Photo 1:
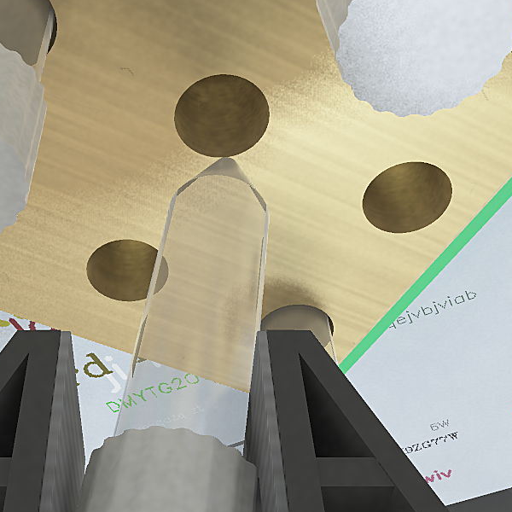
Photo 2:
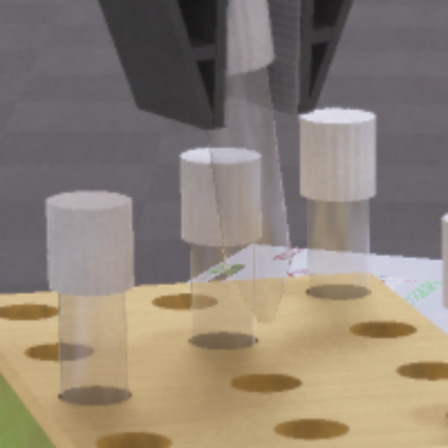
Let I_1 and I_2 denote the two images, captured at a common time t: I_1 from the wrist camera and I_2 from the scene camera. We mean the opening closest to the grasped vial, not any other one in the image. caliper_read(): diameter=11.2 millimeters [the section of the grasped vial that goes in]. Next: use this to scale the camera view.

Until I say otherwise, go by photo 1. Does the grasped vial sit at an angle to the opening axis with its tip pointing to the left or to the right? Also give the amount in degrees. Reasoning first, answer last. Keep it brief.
Tip at (226, 167)
30 mm back along its center line: (197, 346)
If it were straight, that would be at (245, 349)
The difference has a component of 48.1 px to the left
At about 10.89 px/mm, that's 48.1 / 10.89 = 4.4 mm
Its rear end leans asin(4.4 / 30) = 8° that way, so its tip points to the right
Answer: 8° right

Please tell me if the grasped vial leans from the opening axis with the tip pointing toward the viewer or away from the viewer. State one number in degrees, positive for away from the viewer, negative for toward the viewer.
1
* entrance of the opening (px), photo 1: (221, 117)
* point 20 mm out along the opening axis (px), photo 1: (231, 209)
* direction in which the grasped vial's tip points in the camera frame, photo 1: [0.15, -0.63, 0.76]
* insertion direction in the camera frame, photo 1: [0.00, -0.64, 0.77]
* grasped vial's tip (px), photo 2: (266, 321)
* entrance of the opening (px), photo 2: (265, 383)
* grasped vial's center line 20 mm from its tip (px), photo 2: (251, 208)
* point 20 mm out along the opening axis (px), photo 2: (264, 268)
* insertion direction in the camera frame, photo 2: [-0.02, 0.94, 0.35]
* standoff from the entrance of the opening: 10.9 mm
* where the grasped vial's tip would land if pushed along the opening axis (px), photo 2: (267, 383)
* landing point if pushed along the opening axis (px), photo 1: (221, 120)
